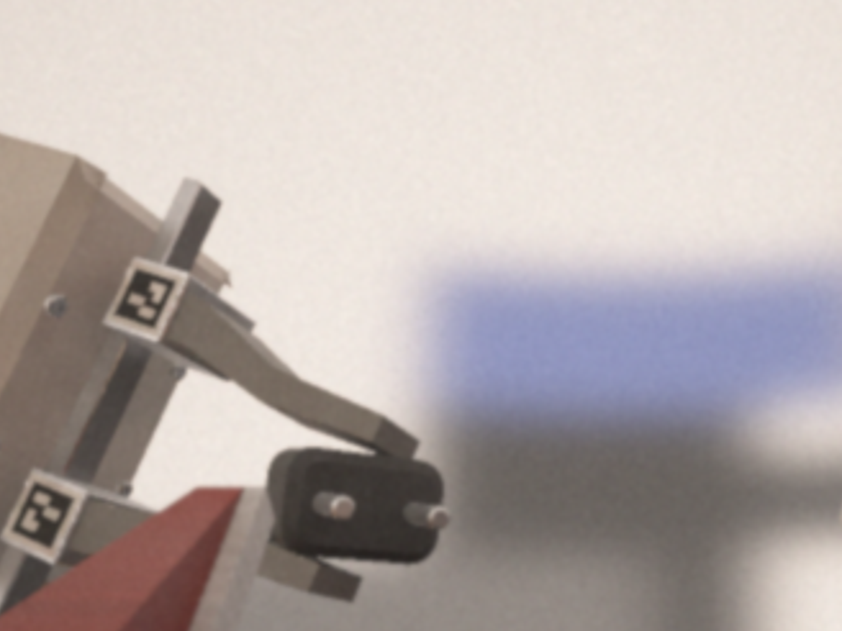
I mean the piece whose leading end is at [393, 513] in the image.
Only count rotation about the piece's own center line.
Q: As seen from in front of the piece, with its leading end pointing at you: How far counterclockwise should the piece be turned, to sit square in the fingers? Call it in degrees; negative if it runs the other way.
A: -16
